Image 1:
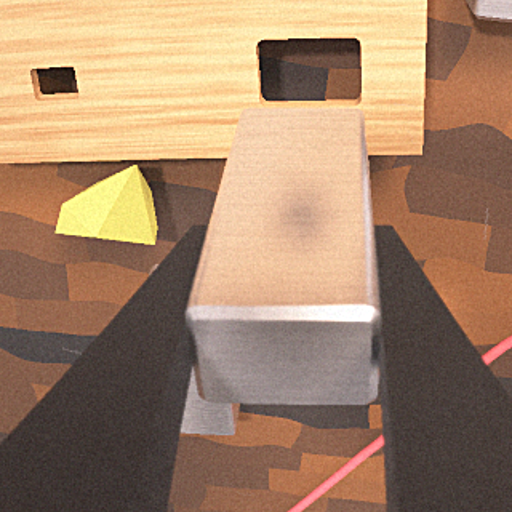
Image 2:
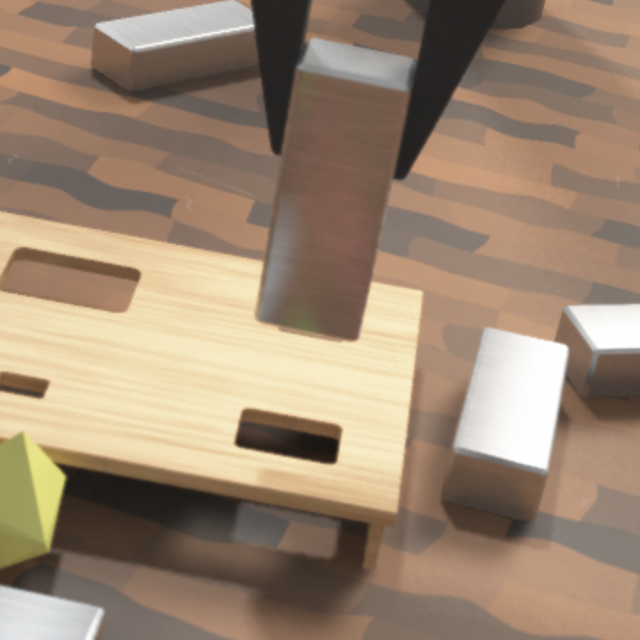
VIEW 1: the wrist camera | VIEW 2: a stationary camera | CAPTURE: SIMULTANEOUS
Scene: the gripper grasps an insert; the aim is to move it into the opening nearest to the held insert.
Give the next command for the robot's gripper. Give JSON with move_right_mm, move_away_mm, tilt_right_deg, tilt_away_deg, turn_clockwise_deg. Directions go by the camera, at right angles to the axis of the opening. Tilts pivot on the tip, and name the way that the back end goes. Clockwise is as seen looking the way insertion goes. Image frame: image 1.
{"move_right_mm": -0.3, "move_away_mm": -2.0, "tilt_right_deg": 0, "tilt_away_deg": 1, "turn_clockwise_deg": -1}
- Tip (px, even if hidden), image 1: (302, 145)
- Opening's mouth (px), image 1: (309, 73)
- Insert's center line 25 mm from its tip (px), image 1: (297, 208)
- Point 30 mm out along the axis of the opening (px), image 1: (303, 125)
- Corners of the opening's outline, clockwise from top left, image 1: (255, 39), (361, 37), (361, 106), (260, 108)
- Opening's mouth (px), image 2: (288, 435)
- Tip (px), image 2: (309, 317)
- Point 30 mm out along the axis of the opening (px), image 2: (307, 331)
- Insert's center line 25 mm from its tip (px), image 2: (327, 222)
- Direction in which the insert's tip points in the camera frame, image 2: [-0.16, 0.84, 0.52]
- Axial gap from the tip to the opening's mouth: 35.2 mm
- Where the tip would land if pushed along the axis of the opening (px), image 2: (287, 440)
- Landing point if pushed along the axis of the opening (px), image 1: (309, 81)
